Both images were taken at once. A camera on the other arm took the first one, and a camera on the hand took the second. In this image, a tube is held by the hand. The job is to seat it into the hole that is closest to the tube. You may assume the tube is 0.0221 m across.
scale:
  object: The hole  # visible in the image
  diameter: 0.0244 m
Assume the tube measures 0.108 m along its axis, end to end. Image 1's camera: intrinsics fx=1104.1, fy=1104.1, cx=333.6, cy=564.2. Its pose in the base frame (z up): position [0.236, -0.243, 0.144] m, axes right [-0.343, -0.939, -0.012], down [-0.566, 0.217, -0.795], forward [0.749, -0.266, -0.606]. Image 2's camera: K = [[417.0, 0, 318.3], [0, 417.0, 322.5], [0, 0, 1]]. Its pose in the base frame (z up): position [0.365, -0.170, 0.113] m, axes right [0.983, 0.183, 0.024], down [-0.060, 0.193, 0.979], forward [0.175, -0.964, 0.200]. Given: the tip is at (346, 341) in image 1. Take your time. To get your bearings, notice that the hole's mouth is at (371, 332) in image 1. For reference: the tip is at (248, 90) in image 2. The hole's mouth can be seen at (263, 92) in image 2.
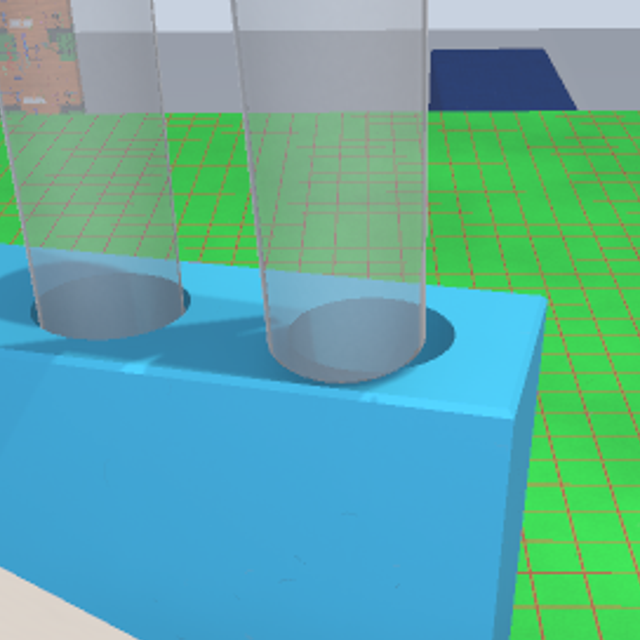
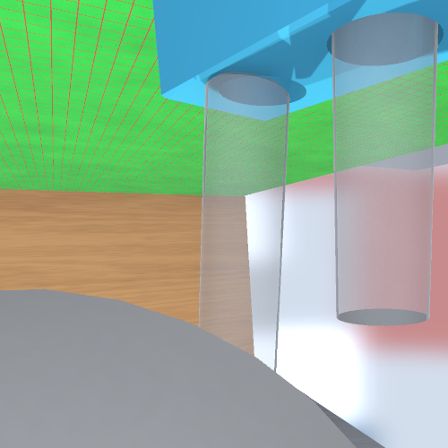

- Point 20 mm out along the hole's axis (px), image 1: (372, 195)
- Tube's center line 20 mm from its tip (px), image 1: (339, 208)
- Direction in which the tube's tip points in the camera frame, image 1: [0.05, 0.72, 0.70]
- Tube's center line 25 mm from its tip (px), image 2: (244, 186)
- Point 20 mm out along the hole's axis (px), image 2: (266, 167)
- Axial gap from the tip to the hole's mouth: 1 mm
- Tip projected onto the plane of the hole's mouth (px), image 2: (248, 84)
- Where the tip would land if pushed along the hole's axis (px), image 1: (346, 351)
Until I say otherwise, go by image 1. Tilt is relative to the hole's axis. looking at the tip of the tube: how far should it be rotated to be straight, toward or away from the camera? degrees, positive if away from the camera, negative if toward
-7°
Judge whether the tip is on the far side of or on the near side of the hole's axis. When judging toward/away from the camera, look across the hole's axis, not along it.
Near side
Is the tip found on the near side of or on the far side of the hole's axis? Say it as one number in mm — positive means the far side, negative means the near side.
-6
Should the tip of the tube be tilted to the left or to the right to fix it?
The tip should be tilted to the left.
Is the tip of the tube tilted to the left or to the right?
The tip is tilted to the right.
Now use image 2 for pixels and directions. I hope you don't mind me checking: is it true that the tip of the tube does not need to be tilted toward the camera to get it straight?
No
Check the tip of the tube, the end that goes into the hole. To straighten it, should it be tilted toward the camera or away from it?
Toward the camera
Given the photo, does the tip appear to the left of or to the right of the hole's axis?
Left
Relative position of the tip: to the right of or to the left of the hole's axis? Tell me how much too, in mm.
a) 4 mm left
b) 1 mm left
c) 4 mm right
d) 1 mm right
a
